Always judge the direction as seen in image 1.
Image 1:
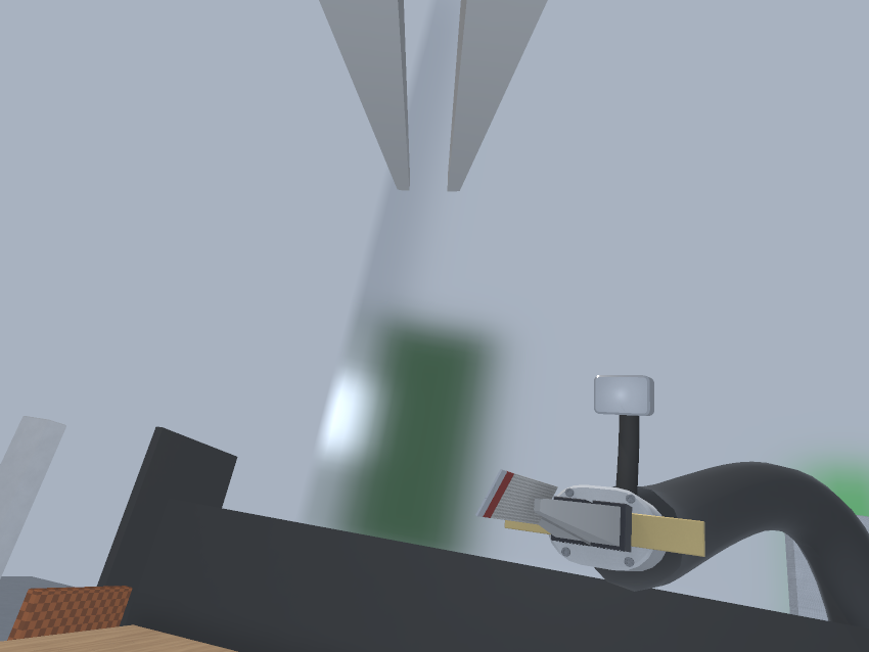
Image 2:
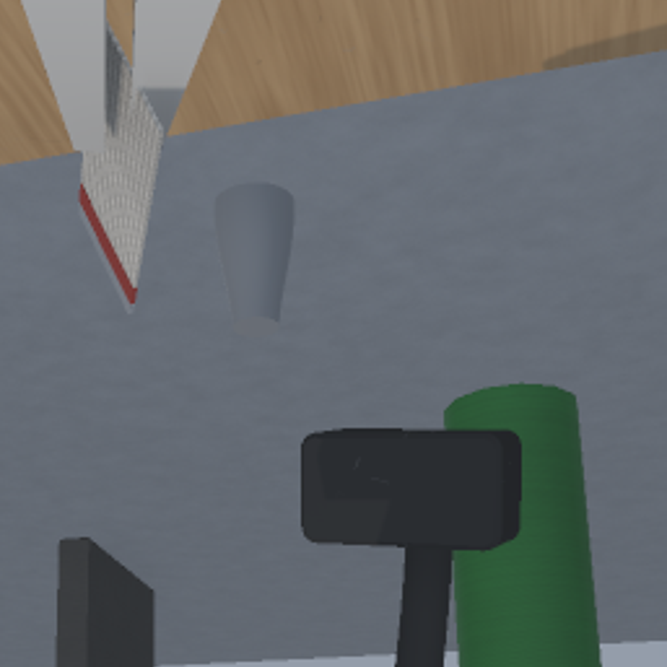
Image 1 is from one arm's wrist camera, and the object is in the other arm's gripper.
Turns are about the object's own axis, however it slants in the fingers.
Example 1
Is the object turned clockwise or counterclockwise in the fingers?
clockwise
